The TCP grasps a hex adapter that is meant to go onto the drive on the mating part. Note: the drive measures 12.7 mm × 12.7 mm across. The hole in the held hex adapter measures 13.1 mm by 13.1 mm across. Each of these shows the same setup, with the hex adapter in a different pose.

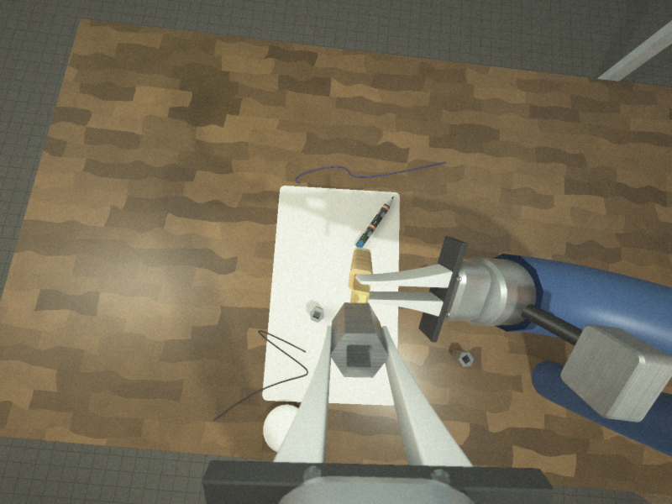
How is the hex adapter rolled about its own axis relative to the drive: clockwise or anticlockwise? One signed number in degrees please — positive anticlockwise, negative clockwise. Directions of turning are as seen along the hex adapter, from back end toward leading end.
+8.7
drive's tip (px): (359, 300)
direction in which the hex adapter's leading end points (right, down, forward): [0.02, -0.28, 0.96]
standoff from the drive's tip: 26.1 mm

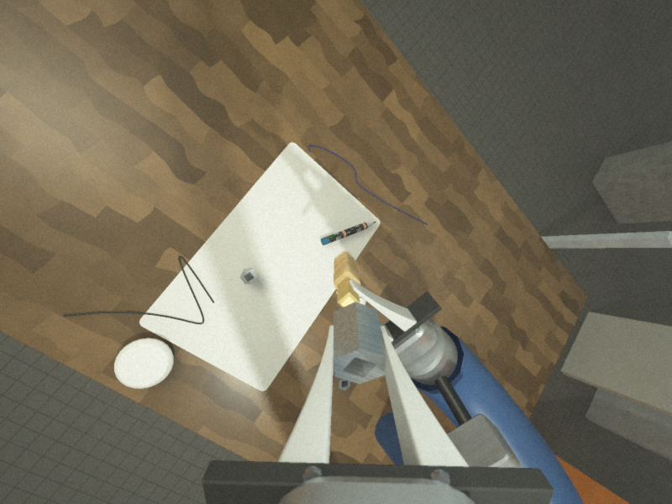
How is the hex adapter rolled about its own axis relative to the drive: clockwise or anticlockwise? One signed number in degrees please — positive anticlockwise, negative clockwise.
+19.8
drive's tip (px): (349, 304)
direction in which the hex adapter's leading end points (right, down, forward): [-0.01, -0.54, 0.84]
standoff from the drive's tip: 30.5 mm

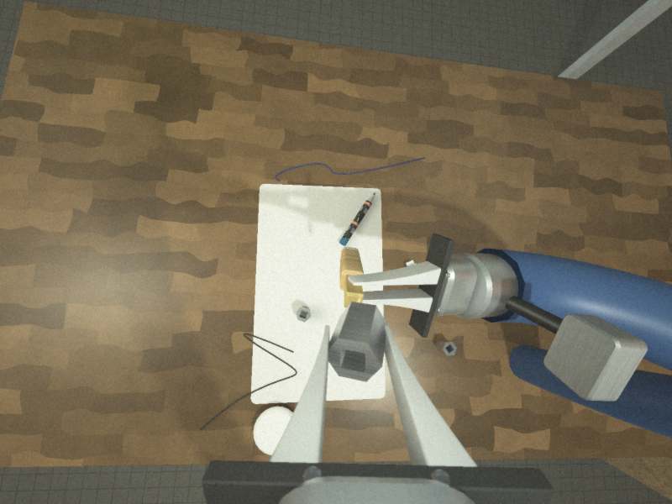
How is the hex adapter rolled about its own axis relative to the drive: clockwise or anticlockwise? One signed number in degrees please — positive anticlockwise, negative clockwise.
+8.2
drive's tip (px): (353, 302)
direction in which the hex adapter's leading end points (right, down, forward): [0.26, -0.40, 0.88]
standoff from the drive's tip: 25.4 mm
